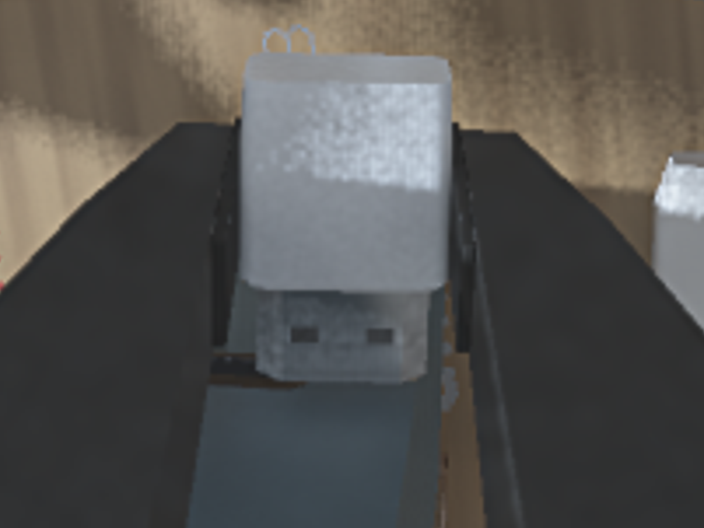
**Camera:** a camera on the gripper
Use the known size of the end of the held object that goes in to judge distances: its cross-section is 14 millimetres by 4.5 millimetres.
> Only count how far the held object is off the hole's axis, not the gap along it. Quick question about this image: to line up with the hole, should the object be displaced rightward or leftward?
It should be displaced leftward.

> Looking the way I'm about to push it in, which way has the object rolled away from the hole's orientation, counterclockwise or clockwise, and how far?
Counterclockwise, 6°.

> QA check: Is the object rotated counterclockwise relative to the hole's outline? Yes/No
Yes

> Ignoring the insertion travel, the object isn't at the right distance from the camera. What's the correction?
Move it farther from the camera.
